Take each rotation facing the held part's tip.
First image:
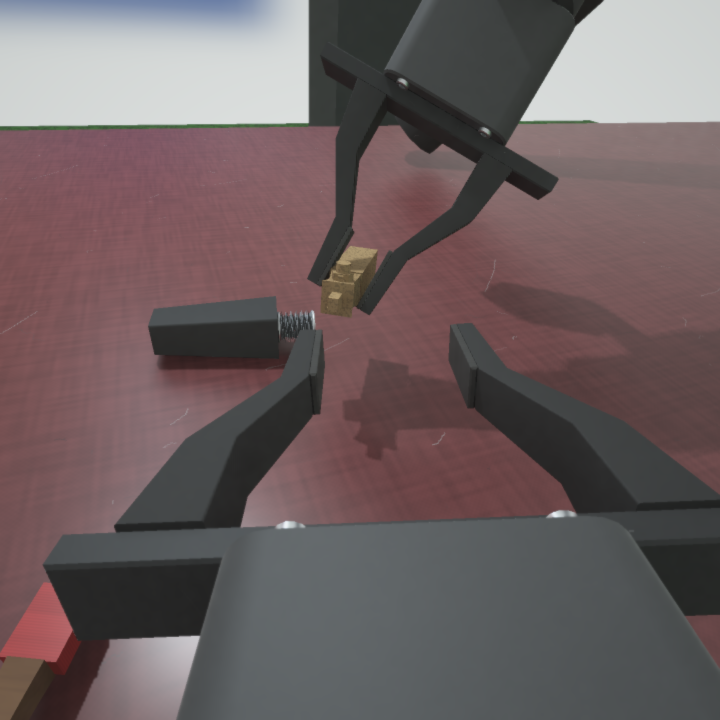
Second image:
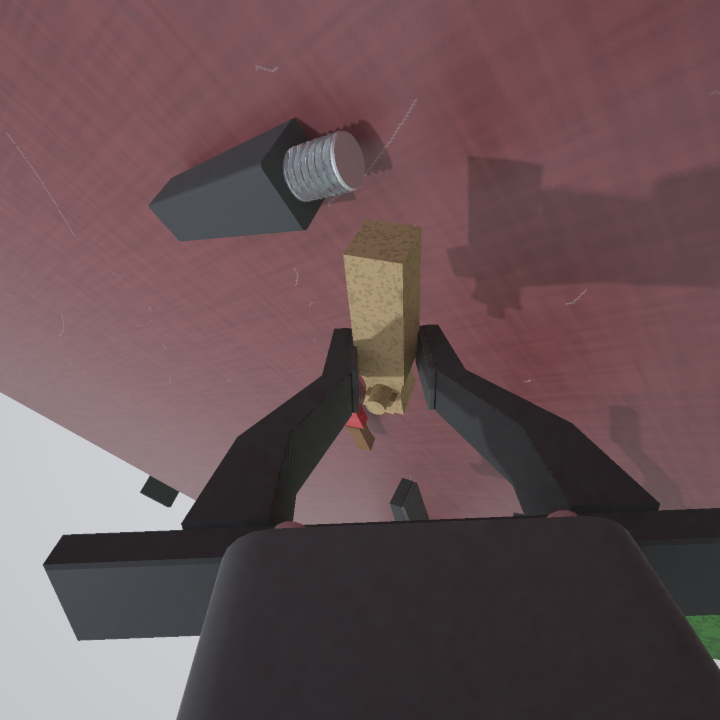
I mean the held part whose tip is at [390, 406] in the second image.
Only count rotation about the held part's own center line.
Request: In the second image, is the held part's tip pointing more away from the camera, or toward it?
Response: Away
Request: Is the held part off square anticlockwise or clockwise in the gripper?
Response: Anticlockwise
